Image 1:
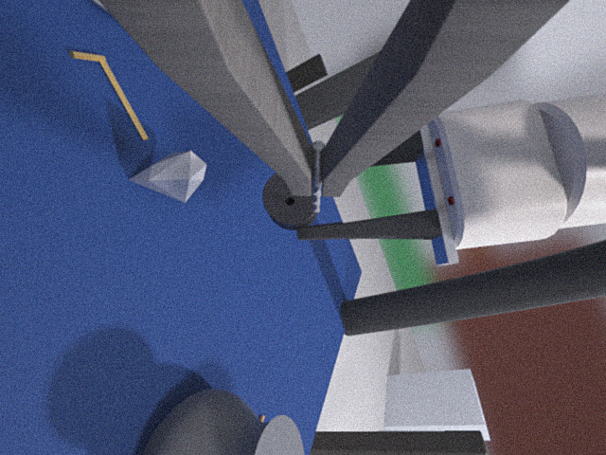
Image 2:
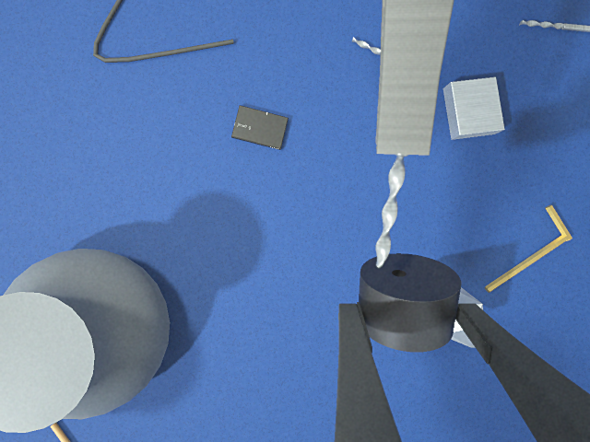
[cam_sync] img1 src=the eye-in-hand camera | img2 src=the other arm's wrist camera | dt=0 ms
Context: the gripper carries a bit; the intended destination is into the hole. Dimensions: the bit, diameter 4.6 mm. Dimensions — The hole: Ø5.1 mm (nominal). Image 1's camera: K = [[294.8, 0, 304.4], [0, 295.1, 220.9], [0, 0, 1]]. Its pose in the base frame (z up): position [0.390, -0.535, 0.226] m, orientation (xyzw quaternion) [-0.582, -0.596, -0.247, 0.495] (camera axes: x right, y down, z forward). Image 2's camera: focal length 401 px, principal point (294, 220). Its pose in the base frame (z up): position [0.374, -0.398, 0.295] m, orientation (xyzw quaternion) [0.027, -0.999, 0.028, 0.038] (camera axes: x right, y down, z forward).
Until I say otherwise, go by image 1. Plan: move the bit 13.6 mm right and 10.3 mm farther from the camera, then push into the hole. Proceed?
No. That move goes the wrong way. Swing the bit's rear end 5.5° closer to the camera, pivoting on its leading end. Move the bit 13.6 mm left and 10.3 mm farther from the camera. Then push it straight in.
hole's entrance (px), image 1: (290, 201)
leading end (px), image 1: (315, 210)
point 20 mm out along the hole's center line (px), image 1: (287, 190)
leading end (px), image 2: (379, 264)
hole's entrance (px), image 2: (398, 273)
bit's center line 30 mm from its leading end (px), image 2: (397, 172)
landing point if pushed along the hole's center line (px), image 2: (377, 294)
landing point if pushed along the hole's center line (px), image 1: (315, 215)
